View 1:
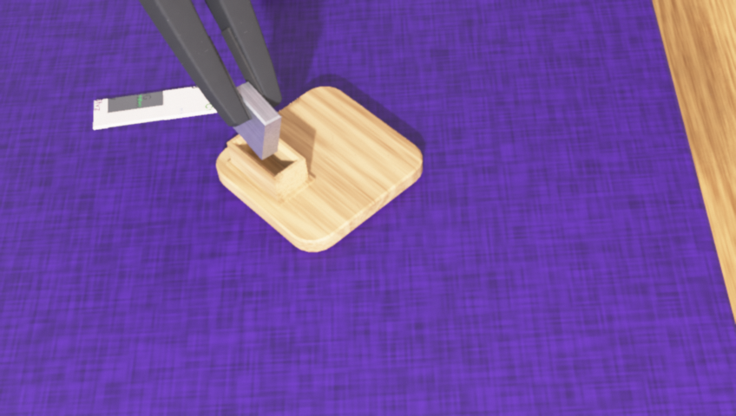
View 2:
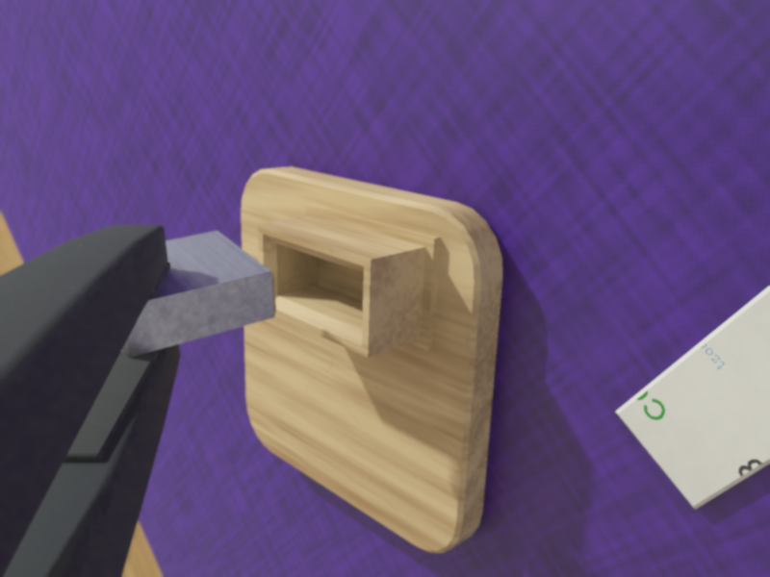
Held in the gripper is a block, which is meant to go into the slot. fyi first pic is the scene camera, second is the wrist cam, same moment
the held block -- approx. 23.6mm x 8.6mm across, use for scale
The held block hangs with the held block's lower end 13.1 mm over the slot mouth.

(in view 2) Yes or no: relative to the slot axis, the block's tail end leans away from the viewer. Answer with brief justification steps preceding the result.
If it were straight, the block would be seen about 57° from end-on
It's seen about 70° from end-on
Its tail end leans 70 - 57 = 13° away from the viewer, so its leading end points toward the viewer
Final answer: yes
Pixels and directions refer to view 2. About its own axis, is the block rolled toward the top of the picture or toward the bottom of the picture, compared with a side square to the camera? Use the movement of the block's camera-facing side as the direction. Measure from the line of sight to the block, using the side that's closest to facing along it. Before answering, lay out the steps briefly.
Across its leading end, its midline runs from (246, 252) to (249, 288)
Square to the camera, that would run from (243, 251) to (253, 289)
So it's rolled about 24° toward the bottom of the picture
Final answer: down
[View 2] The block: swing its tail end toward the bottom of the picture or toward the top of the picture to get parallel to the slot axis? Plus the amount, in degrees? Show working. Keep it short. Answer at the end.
Leading end at (248, 270)
10 mm back along its center line: (194, 283)
If it were straight, that would be at (199, 281)
The difference has a component of 0.9 px toward the bottom of the picture
At about 5.82 px/mm, that's 0.9 / 5.82 = 0.2 mm
Its tail end leans asin(0.2 / 10) = 1° that way, so its leading end points toward the top of the picture
Final answer: up, 1°
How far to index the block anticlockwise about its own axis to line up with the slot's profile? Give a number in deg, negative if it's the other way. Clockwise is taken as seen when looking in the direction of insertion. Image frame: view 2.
4
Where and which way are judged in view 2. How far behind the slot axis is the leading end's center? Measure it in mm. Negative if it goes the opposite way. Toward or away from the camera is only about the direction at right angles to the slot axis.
-0.8
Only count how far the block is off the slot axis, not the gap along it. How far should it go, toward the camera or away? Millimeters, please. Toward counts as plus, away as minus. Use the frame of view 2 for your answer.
-0.8 mm
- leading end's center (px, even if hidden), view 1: (253, 138)
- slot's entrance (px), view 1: (265, 150)
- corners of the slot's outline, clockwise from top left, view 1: (237, 142), (256, 129), (293, 158), (274, 172)
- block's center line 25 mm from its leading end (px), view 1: (256, 103)
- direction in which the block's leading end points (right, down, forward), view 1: [-0.13, 0.56, 0.82]
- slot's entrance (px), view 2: (309, 286)
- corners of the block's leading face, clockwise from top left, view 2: (223, 235), (273, 272), (276, 310), (226, 268)
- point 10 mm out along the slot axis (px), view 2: (267, 297)
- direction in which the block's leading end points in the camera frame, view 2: [0.84, -0.23, 0.50]
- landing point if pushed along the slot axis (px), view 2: (305, 258)
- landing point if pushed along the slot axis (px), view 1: (258, 158)
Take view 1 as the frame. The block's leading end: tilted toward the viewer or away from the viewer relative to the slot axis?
away
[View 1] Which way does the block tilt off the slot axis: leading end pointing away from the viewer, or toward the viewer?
away
